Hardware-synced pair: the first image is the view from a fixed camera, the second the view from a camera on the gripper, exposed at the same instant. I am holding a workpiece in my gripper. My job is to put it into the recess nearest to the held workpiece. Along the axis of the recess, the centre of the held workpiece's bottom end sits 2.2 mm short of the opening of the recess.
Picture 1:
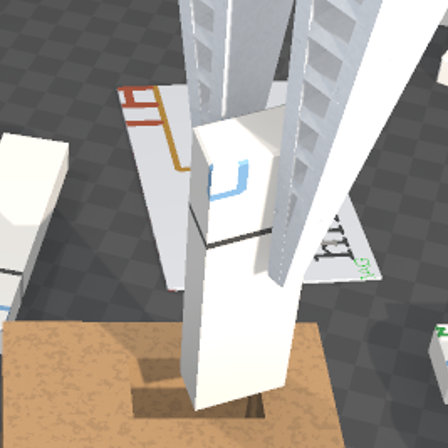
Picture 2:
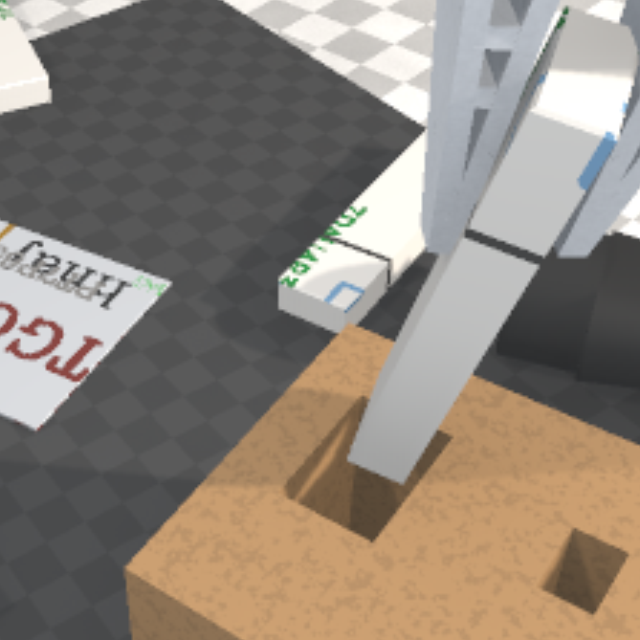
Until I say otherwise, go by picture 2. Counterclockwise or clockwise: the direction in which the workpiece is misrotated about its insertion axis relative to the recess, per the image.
counterclockwise

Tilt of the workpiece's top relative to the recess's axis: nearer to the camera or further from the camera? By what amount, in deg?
10.8° nearer

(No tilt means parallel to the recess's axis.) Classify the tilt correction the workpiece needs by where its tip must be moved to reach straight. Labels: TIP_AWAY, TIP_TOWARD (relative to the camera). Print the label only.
TIP_TOWARD

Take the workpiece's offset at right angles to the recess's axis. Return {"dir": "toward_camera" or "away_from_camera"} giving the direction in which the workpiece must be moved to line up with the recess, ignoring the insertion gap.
{"dir": "toward_camera"}

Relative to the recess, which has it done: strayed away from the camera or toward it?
away

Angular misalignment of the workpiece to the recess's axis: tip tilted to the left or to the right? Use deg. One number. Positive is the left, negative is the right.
11.8

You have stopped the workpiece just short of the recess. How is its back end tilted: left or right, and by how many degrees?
Right, 11.8°

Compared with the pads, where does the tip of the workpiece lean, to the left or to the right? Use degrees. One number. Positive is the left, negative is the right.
3.0

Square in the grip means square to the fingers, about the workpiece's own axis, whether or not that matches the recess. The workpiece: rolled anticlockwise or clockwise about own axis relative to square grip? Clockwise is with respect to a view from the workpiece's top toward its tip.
clockwise

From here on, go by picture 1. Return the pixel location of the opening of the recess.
[195, 387]

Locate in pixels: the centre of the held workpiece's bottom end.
[231, 379]

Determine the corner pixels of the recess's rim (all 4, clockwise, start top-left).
[128, 358], [255, 358], [265, 418], [133, 418]

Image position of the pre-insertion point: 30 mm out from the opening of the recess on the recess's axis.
[212, 266]

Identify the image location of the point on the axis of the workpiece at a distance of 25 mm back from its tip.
[239, 308]

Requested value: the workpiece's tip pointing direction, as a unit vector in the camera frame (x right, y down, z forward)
[0.02, 0.53, 0.85]

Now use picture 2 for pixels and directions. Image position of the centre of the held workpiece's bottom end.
[390, 427]

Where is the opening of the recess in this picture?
[367, 464]

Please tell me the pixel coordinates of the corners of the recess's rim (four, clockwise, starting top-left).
[361, 394], [453, 436], [373, 542], [277, 492]

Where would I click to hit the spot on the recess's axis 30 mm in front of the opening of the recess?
[383, 314]

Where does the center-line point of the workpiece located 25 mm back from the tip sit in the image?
[442, 335]

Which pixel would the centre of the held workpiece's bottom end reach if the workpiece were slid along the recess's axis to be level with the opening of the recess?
[389, 437]

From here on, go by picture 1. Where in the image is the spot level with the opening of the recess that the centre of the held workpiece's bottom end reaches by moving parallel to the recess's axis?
[230, 388]
